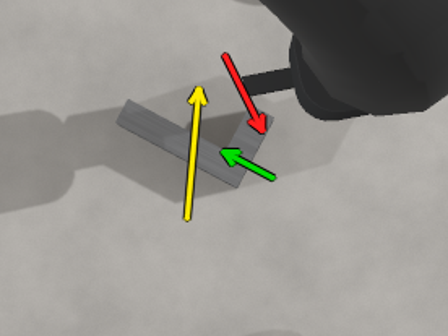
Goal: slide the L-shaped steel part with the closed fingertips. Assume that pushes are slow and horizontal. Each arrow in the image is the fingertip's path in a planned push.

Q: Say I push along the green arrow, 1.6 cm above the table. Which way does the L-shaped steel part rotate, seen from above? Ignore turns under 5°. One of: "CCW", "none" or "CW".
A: none

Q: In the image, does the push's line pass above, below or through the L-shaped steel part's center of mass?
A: Through it

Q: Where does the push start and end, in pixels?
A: From [272, 177] to [223, 151]
